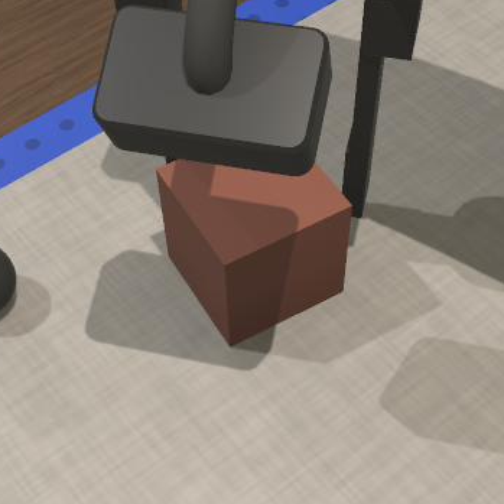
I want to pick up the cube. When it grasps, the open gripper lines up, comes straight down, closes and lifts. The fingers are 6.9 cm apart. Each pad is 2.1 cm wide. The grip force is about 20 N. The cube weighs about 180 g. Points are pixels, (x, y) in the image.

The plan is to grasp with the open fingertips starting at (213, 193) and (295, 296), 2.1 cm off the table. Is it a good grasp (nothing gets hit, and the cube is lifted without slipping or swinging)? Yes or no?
Yes
